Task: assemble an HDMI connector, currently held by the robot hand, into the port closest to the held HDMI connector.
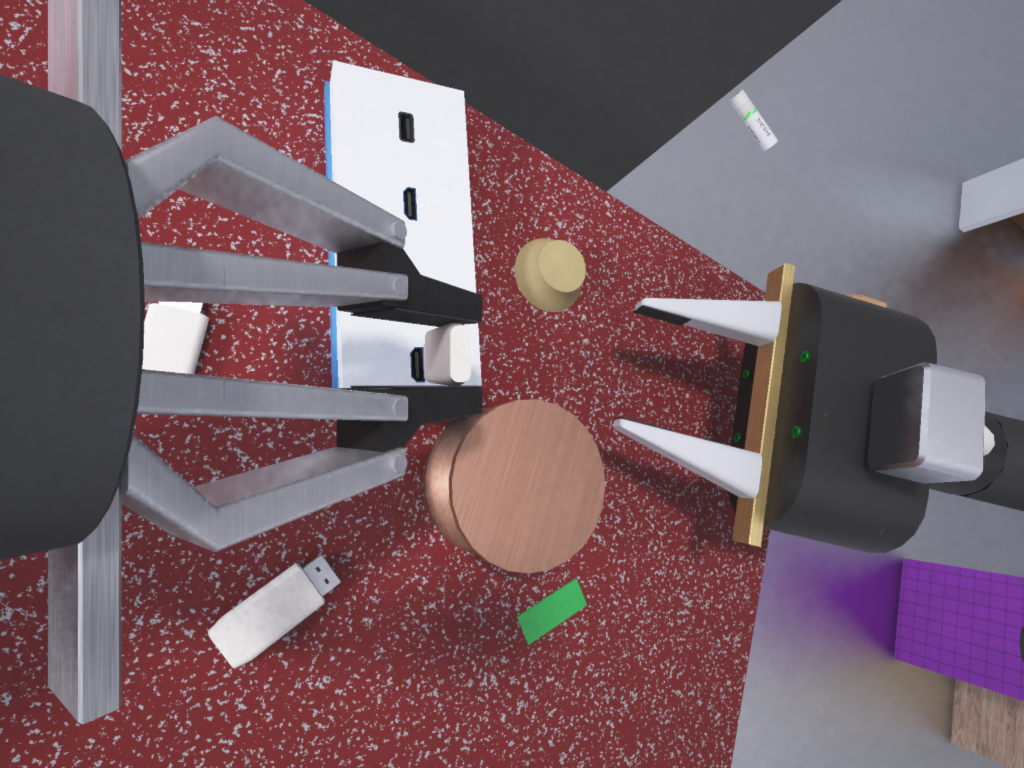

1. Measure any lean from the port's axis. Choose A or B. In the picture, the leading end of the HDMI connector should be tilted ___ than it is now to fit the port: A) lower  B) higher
A
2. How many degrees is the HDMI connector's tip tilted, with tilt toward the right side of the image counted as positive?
3°
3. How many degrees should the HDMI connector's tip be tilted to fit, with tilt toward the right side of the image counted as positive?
-3°
